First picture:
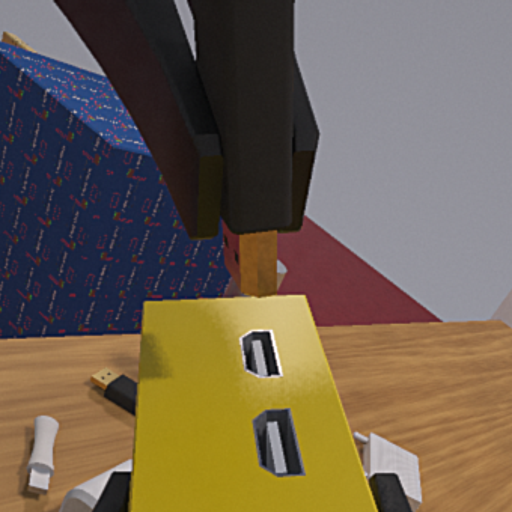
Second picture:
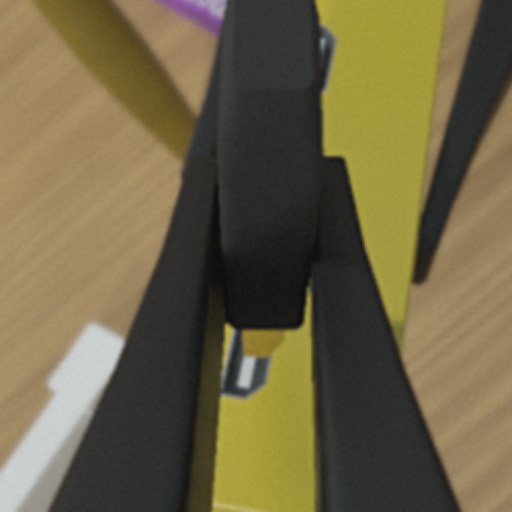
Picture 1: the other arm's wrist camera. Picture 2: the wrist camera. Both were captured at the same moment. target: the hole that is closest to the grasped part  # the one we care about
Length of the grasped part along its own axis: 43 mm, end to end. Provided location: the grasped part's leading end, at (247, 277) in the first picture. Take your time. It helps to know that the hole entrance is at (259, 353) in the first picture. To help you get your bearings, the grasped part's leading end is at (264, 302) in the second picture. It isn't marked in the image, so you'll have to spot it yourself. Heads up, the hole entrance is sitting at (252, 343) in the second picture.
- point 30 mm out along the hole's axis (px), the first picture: (259, 131)
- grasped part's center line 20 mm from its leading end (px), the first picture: (243, 115)
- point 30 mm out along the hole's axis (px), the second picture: (246, 213)
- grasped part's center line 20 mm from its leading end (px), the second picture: (267, 202)
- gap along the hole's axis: 1.19 cm
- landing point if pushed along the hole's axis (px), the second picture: (265, 345)
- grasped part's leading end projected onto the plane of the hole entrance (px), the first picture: (248, 353)
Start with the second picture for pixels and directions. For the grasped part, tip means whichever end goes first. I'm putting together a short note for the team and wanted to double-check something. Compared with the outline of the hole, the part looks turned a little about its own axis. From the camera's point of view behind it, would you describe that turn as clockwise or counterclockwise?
Counterclockwise
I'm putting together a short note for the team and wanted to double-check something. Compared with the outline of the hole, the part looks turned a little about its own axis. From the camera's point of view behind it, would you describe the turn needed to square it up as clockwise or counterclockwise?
Clockwise
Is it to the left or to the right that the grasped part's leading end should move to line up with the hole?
left
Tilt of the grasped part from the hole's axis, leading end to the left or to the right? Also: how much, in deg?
left, 1 degree
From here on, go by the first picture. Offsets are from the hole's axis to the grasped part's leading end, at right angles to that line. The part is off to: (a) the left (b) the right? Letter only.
a
